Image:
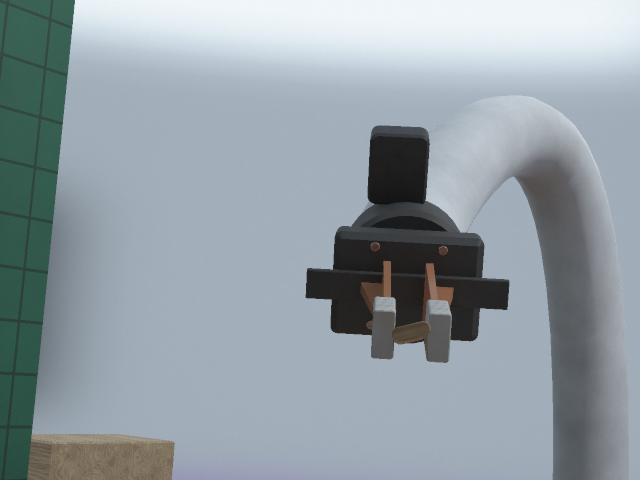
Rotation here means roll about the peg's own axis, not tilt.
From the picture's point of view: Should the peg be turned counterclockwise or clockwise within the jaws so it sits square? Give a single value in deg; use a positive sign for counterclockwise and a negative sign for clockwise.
-17

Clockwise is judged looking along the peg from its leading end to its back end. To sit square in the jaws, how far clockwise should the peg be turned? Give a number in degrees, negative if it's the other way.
17

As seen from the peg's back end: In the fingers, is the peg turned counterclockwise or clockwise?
clockwise

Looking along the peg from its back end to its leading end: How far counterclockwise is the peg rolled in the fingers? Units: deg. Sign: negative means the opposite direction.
-17
